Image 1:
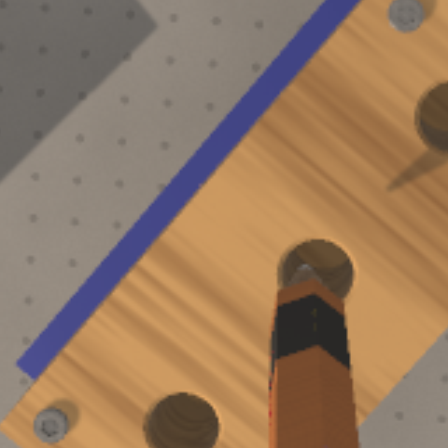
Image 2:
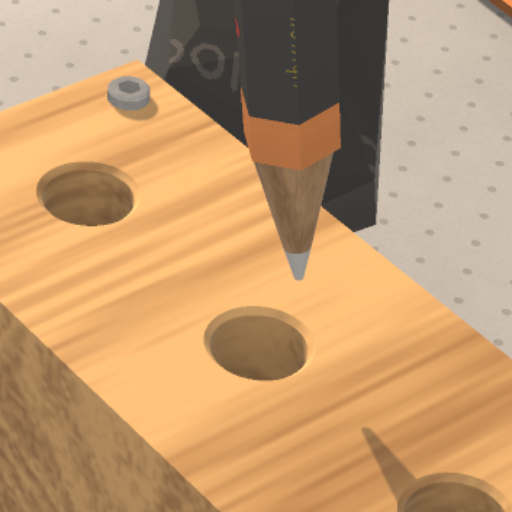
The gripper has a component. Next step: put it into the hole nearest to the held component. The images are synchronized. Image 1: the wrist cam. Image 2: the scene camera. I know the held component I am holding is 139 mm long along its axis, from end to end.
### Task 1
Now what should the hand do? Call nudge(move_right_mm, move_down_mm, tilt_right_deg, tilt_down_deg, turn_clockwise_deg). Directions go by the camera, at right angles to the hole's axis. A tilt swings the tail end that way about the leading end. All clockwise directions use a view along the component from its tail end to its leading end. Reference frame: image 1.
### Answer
nudge(1.4, 2.8, -3, -9, 0)
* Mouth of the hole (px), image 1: x=317, y=275
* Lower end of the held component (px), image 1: x=304, y=267
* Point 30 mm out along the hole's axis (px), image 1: x=308, y=327
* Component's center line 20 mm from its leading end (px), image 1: x=307, y=324
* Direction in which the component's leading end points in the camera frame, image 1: [0.00, -0.26, 0.96]
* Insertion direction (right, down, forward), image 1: [0.06, -0.12, 0.99]
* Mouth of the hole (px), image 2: x=259, y=342
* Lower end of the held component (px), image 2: x=298, y=277
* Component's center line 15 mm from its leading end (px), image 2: x=292, y=153
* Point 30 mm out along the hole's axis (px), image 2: x=295, y=88
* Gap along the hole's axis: 7.9 mm
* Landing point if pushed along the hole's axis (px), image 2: x=289, y=339
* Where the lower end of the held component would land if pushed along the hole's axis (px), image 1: x=307, y=255
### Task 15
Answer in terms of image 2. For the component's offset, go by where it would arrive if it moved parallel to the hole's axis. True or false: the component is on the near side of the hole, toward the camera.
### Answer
False
